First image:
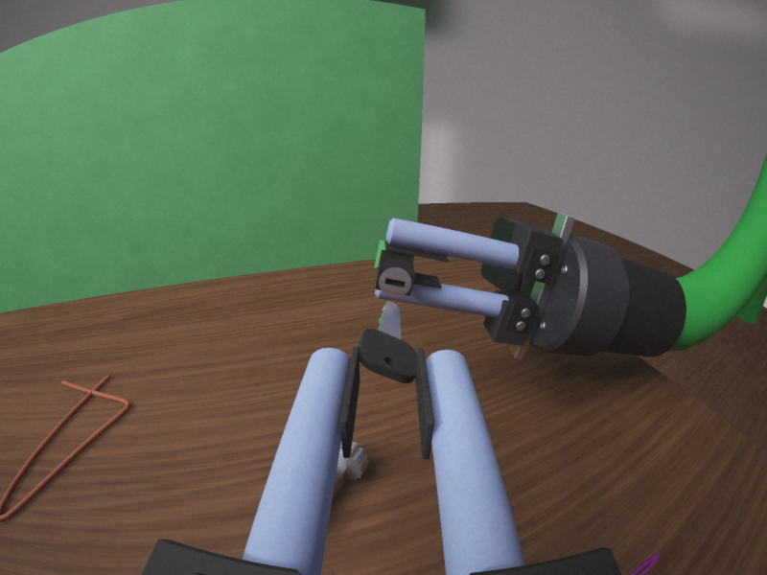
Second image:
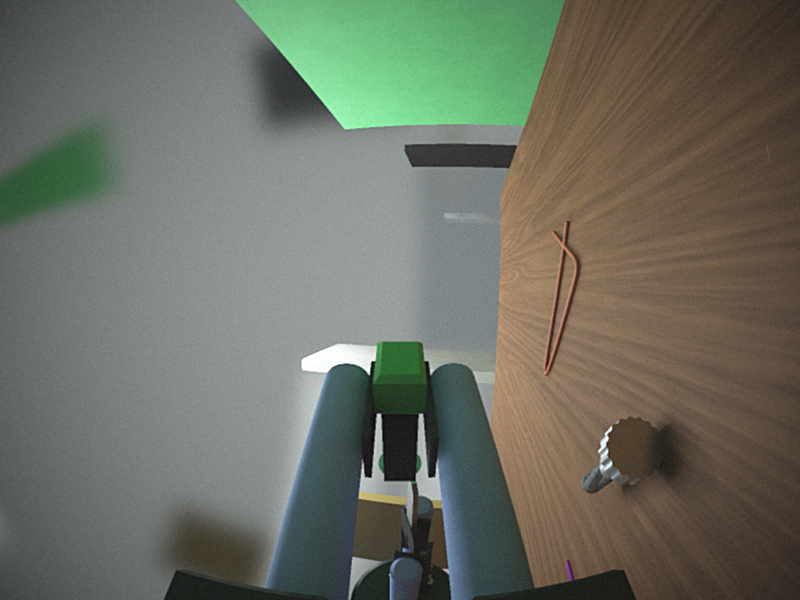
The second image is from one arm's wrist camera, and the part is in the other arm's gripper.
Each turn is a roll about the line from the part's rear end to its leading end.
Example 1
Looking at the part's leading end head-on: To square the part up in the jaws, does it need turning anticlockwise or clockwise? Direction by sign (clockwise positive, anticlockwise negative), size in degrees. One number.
+25.2
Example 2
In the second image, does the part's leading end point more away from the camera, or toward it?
Toward
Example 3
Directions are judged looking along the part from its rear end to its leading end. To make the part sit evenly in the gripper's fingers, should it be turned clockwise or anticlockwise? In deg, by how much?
Anticlockwise, 25.2°
